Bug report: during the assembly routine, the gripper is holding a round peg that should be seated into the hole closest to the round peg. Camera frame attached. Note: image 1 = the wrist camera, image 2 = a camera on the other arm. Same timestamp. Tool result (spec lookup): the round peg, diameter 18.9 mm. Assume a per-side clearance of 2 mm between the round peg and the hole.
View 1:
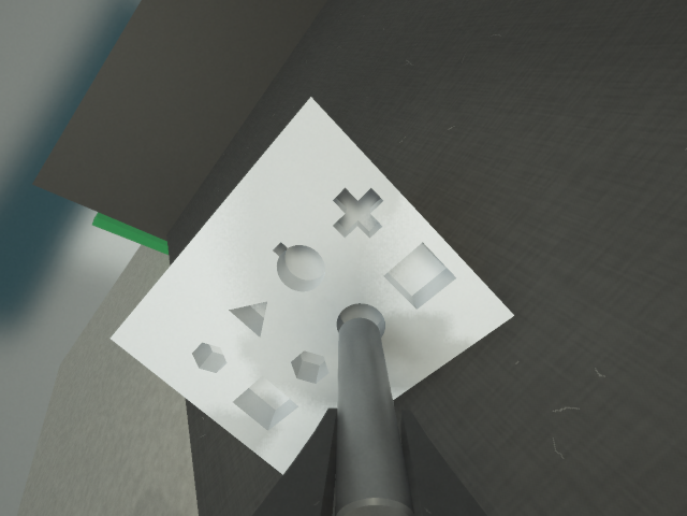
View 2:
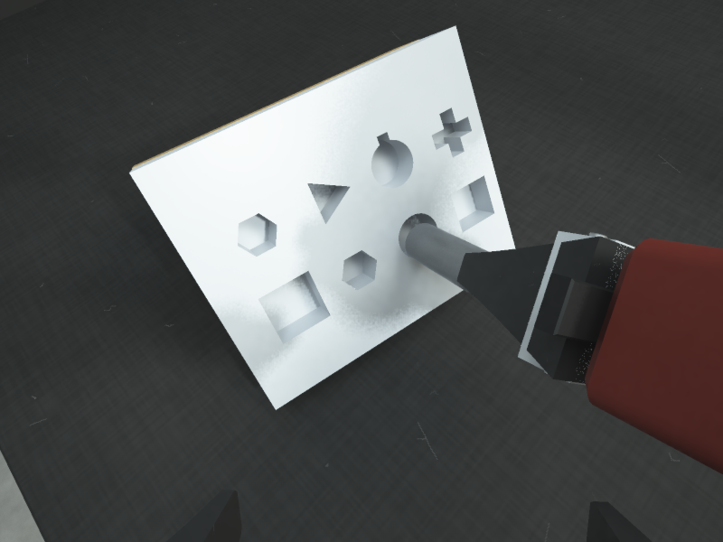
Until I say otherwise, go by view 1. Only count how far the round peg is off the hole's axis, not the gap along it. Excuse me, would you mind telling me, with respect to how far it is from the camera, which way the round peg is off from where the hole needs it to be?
Too far from the camera

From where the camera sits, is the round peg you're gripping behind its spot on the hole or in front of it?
Behind

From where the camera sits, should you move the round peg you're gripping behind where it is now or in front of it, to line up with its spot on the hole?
In front

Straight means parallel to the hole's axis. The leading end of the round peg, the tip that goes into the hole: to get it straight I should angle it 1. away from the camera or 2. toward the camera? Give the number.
1

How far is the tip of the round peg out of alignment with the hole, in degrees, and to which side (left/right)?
4.0 degrees, left

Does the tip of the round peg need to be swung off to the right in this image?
Yes.

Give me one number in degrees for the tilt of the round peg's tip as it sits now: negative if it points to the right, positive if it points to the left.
+4.0°
